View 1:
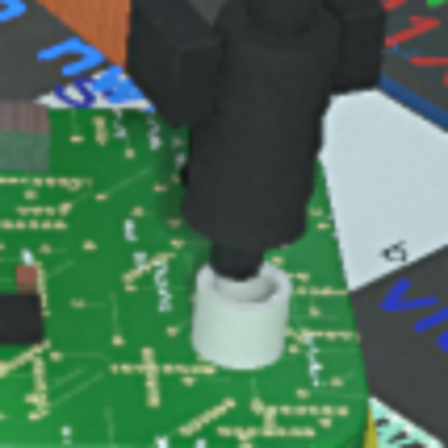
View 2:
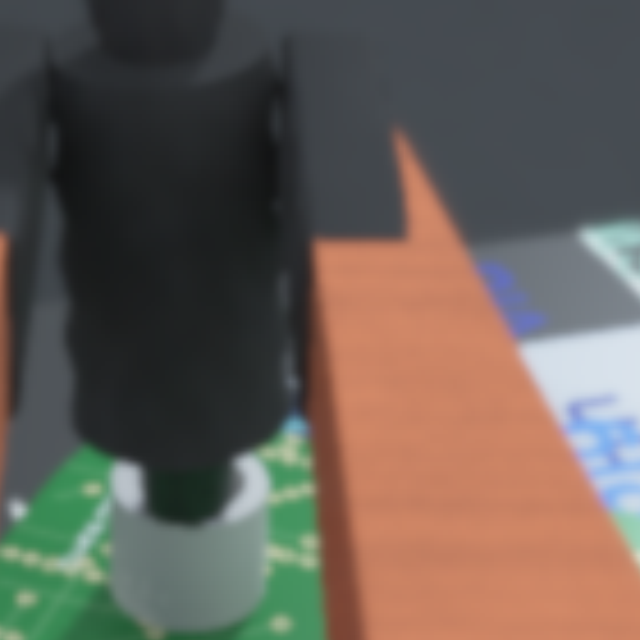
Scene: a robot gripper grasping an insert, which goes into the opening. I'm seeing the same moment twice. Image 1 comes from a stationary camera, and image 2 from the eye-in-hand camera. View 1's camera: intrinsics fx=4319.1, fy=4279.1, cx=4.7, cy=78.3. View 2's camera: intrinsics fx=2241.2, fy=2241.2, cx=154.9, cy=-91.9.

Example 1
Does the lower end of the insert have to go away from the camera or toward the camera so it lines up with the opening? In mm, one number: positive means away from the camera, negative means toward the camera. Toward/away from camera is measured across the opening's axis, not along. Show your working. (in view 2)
View 2: tip at (187, 500), opening at (189, 480)
View 1: tip at (234, 267), opening at (244, 283)
Let g be the gap along the axis, d the offset away from view 2's camera, and s the offset to the right in view 2
s ≈ -0.1 mm
In view 2 it looks -1.3 mm out along the axis: 0.83 g + 0.55 d = -1.3
In view 1 it looks 1.8 mm out along the axis: 0.82 g - 0.5 d - 0.28 s = 1.8
Solving: g = 0.4 mm, d = -2.9 mm
So: 2.9

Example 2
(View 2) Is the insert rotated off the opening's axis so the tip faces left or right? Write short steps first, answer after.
Tip at (187, 500)
30 mm back along its center line: (162, 105)
If it were straight, that would be at (195, 104)
The difference has a component of 32.8 px left
At about 15.42 px/mm, that's 32.8 / 15.42 = 2.1 mm
Its top leans asin(2.1 / 30) = 4° that way, so its tip points right
So: Right

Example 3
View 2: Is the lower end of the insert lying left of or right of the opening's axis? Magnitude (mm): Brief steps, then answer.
Tip at (187, 500), opening at (189, 480)
Gap along the axis ≈ 0.4 mm
Pushed straight in, it lands at (187, 505)
Its miss has a component of 2.0 px left
Scale that way ≈ 14.3 px/mm
Offset = 2.0 / 14.3 = 0.1 mm
So: Left, 0.1 mm
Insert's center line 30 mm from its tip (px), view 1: (274, 52)
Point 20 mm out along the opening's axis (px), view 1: (259, 143)
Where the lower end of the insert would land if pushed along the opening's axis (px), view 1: (234, 269)
